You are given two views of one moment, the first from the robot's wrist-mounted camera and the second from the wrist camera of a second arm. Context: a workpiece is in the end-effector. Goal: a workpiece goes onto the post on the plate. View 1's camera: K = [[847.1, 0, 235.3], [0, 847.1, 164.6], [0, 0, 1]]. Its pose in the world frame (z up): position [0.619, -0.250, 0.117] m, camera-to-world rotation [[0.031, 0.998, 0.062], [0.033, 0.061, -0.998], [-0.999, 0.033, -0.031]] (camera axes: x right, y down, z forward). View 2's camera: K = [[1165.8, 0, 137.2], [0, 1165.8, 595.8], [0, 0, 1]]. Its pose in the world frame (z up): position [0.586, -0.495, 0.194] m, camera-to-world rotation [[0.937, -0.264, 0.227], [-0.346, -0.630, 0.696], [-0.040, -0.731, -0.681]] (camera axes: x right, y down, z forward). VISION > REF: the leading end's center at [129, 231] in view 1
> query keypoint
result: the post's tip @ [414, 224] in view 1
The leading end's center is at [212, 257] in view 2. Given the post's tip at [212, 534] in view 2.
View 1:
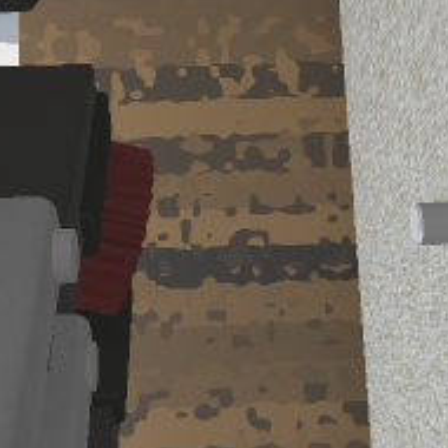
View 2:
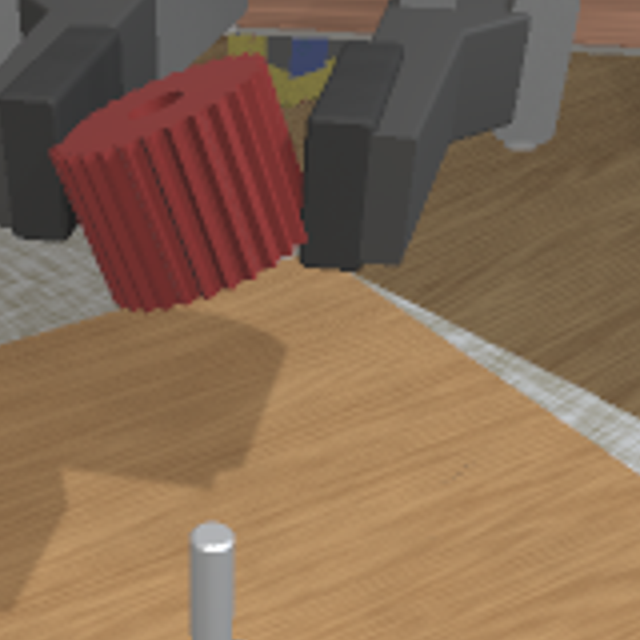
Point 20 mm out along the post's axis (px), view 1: [283, 228]
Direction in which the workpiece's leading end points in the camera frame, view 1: [0.93, 0.23, 0.29]
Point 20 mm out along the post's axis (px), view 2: [212, 418]
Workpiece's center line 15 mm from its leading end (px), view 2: [166, 133]
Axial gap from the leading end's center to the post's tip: 43.3 mm
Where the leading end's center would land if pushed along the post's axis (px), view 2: [211, 537]
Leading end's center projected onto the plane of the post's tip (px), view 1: [413, 221]
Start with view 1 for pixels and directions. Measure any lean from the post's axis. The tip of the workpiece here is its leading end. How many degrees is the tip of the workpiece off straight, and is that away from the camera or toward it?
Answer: 17°, away from the camera
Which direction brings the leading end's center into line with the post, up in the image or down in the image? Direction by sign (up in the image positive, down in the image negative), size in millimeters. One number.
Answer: -0.5
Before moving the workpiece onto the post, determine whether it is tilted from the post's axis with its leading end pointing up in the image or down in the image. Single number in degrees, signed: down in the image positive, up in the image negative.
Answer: 14
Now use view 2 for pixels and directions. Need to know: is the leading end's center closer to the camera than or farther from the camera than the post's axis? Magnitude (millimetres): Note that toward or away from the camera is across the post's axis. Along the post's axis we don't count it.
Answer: Closer, 0.7 mm
